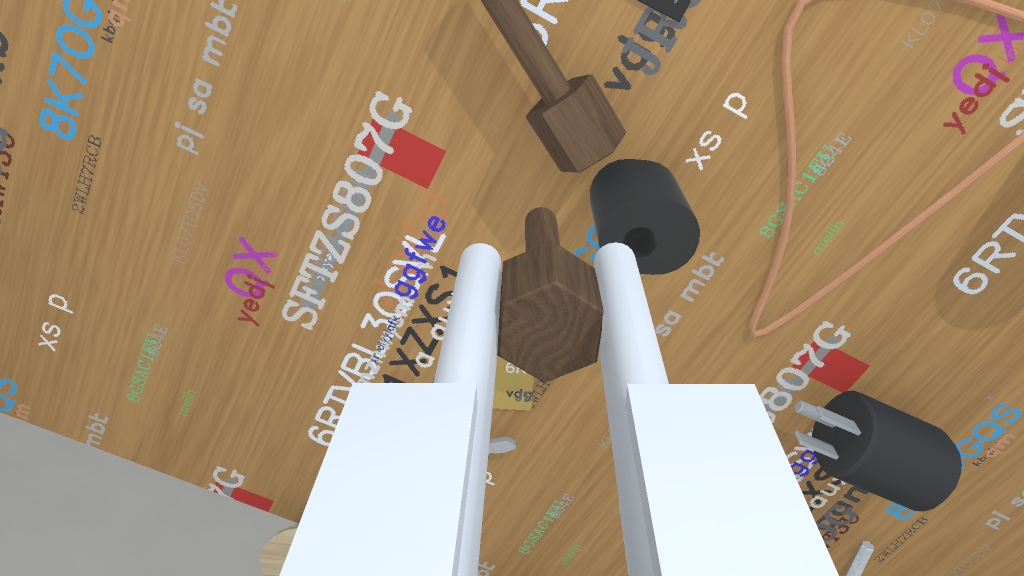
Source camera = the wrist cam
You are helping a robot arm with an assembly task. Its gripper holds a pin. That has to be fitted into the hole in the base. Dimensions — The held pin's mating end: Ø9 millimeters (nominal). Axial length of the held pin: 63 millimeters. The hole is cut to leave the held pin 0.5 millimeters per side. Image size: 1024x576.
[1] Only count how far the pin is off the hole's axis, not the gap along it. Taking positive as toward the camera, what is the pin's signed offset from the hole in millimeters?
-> +15.1 mm

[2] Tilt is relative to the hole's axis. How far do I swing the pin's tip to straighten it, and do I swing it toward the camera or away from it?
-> 2°, toward the camera

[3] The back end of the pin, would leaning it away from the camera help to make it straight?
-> Yes

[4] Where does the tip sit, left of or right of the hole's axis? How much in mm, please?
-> left, 26.8 mm

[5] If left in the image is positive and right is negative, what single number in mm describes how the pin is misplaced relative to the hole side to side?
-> +26.8 mm
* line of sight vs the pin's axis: 21 degrees
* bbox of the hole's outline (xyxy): [622, 227, 656, 257]
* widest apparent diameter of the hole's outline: 34 px
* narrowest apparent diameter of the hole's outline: 30 px
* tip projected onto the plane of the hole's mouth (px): (540, 213)
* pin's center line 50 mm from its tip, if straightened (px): (543, 311)
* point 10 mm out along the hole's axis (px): (644, 257)
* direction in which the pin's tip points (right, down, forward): [0.01, -0.44, 0.90]
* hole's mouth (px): (639, 242)

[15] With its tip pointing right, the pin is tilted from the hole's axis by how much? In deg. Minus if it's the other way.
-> -1

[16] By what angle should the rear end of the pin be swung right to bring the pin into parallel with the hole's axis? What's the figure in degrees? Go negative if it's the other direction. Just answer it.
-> -1
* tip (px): (540, 222)
